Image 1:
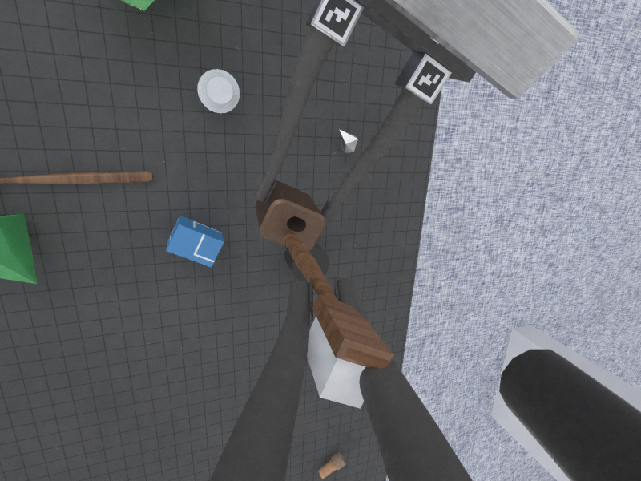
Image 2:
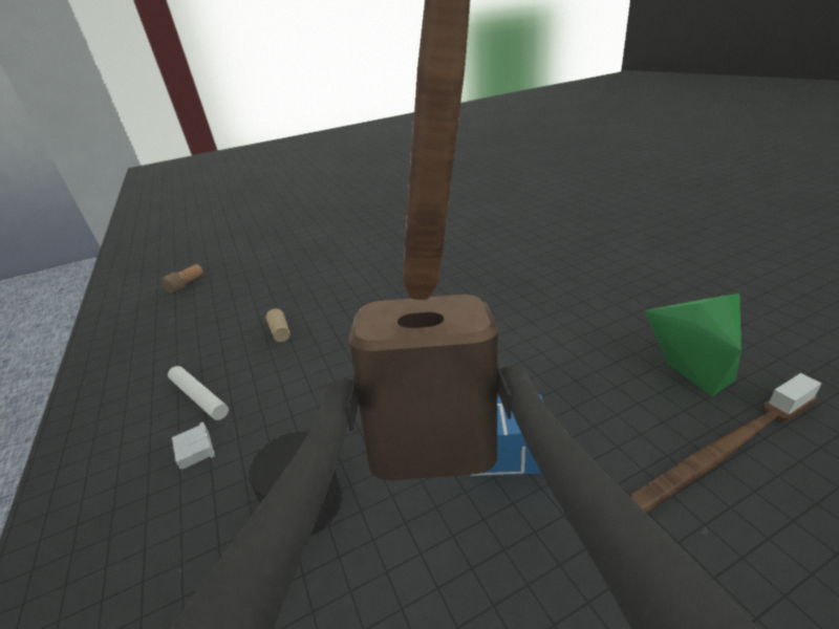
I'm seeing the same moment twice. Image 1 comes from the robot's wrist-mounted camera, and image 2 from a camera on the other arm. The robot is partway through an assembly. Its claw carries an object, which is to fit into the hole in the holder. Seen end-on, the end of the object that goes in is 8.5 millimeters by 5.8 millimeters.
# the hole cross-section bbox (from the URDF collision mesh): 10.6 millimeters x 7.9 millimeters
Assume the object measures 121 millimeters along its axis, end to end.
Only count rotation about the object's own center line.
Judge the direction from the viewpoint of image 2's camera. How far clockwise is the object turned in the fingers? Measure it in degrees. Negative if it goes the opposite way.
27.8
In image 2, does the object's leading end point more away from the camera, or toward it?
Away
